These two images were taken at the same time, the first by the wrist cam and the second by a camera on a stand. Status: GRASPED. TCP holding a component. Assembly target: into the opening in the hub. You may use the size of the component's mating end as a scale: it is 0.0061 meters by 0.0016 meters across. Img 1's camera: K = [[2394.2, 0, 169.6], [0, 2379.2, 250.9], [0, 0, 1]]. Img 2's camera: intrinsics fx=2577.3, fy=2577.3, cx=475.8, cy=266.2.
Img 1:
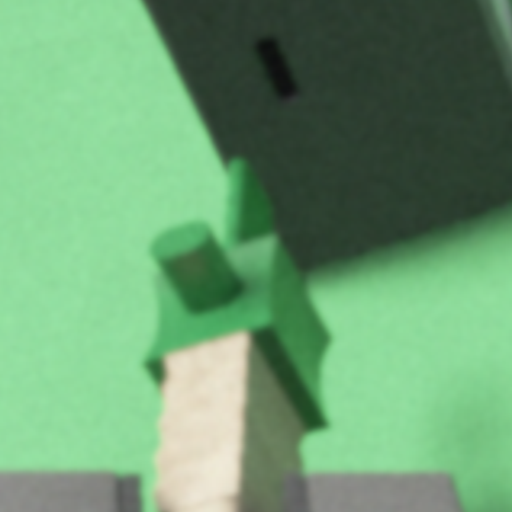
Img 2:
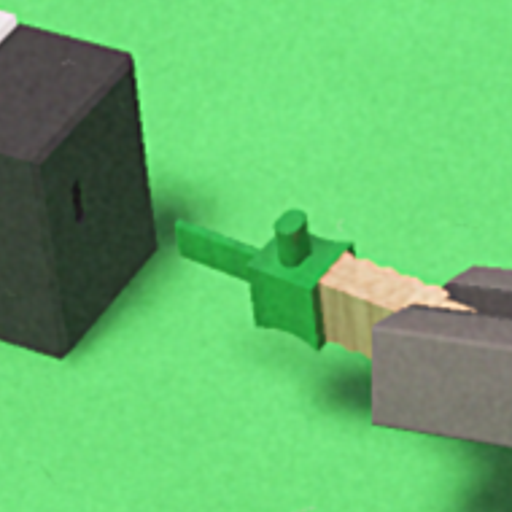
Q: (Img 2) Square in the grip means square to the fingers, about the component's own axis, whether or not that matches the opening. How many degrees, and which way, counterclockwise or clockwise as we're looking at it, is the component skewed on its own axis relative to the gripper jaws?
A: 27 degrees counterclockwise
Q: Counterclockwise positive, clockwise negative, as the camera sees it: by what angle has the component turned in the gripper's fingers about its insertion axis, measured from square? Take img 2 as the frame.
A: 27°
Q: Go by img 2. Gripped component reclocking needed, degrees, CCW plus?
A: -27°
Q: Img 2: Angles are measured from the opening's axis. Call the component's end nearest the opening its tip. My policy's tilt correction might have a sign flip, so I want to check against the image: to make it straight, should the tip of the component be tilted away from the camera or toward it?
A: The tip should be tilted toward the camera.
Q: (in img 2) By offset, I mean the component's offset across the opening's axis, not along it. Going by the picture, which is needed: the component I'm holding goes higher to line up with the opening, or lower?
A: higher
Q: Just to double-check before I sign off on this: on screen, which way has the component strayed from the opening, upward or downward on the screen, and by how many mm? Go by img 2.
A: Downward, 0.8 mm
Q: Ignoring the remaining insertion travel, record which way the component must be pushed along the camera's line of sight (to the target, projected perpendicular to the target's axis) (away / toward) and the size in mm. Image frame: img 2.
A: Away, 3.1 mm
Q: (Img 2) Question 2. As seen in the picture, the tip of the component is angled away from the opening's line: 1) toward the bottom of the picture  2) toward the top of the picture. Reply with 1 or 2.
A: 2
